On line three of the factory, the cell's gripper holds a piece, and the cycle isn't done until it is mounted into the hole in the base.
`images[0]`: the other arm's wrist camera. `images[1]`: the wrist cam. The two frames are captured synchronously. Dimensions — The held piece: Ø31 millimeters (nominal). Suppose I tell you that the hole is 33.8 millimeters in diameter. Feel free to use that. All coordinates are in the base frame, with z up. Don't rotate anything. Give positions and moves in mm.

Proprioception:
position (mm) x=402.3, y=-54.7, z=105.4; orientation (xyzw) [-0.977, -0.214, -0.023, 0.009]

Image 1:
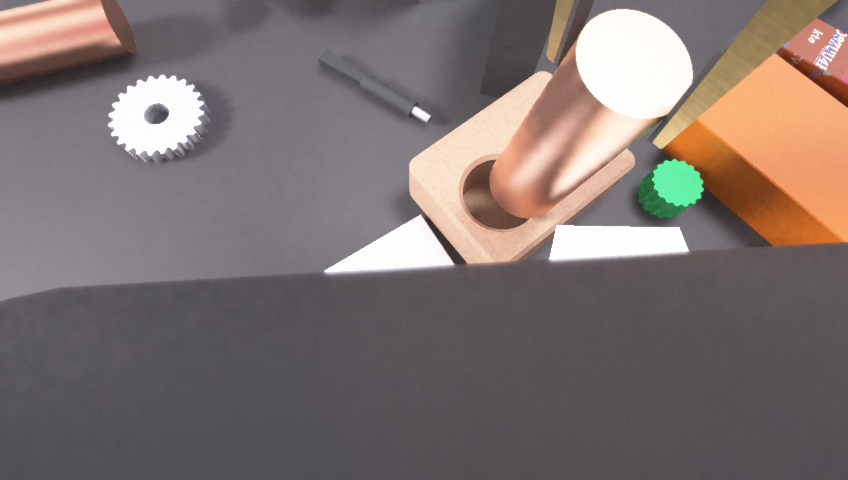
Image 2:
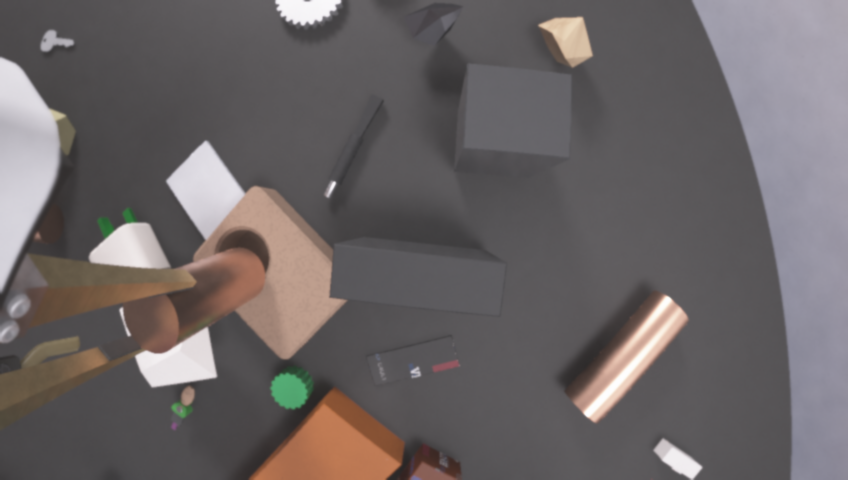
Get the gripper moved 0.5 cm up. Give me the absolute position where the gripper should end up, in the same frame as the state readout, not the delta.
x=402.3, y=-54.7, z=110.4
